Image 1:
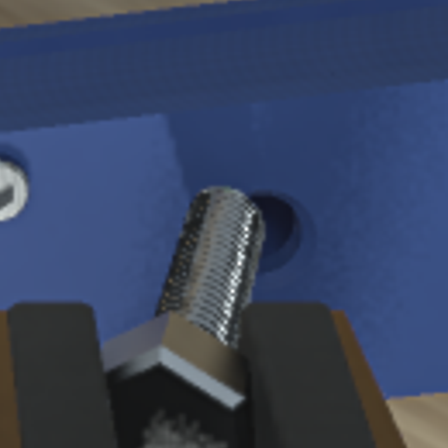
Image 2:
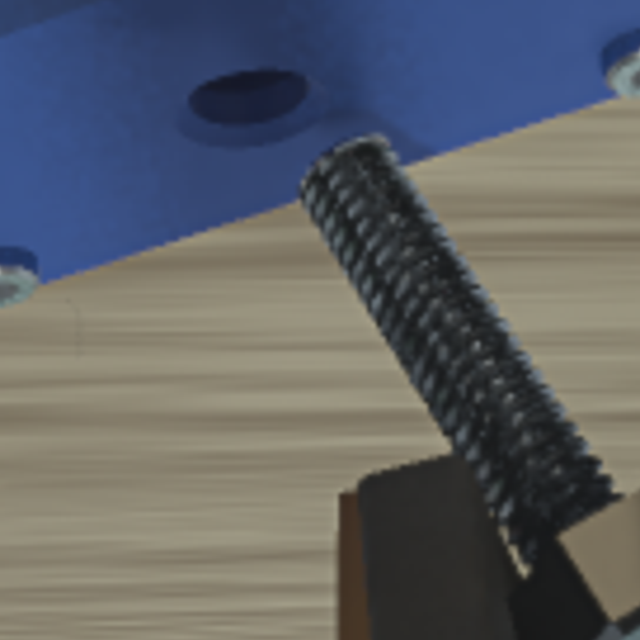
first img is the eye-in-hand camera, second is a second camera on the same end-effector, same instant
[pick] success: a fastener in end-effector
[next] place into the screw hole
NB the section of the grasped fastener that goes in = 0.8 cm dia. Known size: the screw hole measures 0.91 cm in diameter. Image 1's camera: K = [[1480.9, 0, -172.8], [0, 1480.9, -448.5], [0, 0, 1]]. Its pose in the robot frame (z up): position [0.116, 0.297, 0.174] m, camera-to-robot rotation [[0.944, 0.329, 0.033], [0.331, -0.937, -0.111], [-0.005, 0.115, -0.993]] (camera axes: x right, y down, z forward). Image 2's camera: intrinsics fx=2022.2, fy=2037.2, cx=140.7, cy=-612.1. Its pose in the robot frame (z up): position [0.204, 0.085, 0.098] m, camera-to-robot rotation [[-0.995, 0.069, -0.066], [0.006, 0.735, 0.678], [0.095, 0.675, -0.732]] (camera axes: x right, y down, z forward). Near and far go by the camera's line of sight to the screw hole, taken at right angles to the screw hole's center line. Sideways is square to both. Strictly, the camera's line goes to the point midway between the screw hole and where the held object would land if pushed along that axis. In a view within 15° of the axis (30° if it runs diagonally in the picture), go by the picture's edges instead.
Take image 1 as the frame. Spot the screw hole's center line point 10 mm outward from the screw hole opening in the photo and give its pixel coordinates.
(291, 298)

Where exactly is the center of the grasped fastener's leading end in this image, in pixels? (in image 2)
(341, 168)

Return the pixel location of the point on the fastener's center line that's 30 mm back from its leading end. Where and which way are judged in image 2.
(590, 557)

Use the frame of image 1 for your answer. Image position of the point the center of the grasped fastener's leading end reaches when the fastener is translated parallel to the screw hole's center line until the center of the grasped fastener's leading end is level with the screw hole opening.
(216, 201)

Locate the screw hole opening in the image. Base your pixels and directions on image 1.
(262, 240)

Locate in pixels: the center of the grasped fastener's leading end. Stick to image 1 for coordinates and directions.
(225, 221)

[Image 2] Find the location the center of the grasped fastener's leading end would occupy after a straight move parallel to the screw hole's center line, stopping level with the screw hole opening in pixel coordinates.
(333, 119)

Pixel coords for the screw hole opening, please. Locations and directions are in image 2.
(251, 110)

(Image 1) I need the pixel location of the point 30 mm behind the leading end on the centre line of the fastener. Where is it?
(180, 392)

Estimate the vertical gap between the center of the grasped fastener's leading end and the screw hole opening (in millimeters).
3.8 mm

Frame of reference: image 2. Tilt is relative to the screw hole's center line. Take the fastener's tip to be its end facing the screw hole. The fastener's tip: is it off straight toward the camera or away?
Away, by 3°.

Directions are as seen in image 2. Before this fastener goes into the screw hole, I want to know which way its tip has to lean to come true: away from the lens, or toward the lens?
Toward the lens

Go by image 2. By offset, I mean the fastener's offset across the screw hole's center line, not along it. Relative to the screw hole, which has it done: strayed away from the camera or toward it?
away

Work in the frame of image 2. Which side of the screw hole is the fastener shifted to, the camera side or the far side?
The far side, 3.3 mm.

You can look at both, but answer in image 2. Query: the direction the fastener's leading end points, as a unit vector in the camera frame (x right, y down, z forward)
[-0.45, -0.53, 0.71]

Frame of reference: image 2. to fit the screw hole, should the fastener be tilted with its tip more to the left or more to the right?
right

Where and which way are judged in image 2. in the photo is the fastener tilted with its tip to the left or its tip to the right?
left

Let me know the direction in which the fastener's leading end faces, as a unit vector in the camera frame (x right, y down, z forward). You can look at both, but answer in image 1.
[0.38, -0.07, 0.92]

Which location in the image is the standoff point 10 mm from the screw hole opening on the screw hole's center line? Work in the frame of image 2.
(270, 244)
